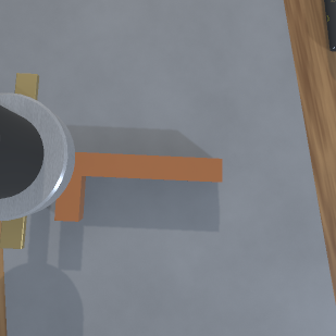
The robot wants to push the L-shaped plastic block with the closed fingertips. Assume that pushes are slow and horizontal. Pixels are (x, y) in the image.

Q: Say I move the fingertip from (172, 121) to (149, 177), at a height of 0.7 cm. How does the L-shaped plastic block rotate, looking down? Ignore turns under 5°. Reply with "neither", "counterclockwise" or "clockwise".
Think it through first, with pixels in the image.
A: In the image, it goes mostly down.
The center of mass is at (125, 173).
The push's line passes right of the center of mass.
Pushing down, right of the center of mass, turns it clockwise.
Answer: clockwise
